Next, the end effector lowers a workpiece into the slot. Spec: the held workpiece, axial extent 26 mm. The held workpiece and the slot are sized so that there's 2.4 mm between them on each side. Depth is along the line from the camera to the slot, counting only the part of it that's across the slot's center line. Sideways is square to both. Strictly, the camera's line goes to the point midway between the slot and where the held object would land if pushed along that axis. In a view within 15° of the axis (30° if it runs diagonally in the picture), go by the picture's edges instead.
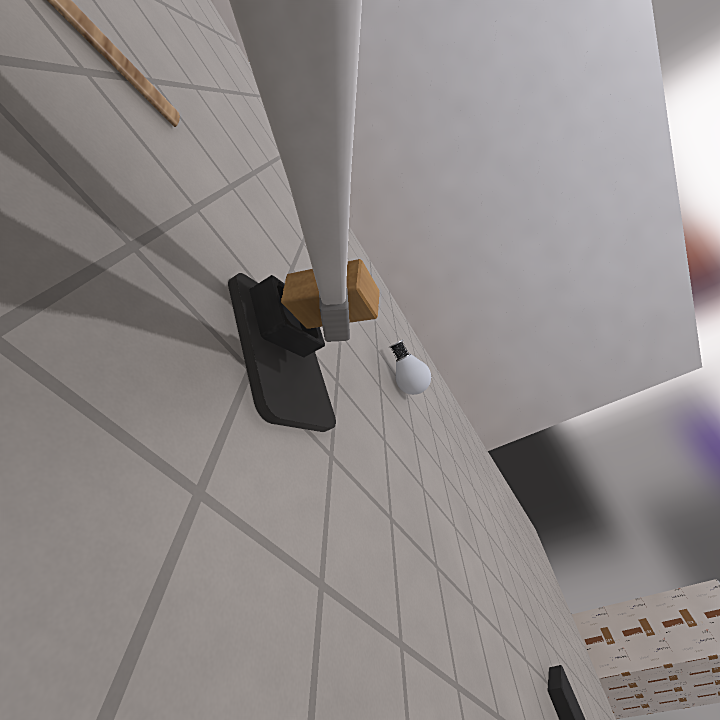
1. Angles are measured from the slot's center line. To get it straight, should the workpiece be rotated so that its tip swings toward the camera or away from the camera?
Toward the camera
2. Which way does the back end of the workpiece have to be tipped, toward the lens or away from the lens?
Away from the lens
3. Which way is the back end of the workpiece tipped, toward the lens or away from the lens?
Toward the lens
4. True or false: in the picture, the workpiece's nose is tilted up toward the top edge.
True
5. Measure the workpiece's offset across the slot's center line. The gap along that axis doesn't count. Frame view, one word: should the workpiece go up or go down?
down
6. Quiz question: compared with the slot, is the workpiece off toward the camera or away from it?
Toward it
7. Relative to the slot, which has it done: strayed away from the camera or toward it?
toward
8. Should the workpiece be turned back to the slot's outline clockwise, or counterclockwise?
counterclockwise
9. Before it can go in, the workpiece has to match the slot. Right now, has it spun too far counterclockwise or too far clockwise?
clockwise
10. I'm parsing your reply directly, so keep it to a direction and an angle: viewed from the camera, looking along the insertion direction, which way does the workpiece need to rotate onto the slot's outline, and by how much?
counterclockwise 10°
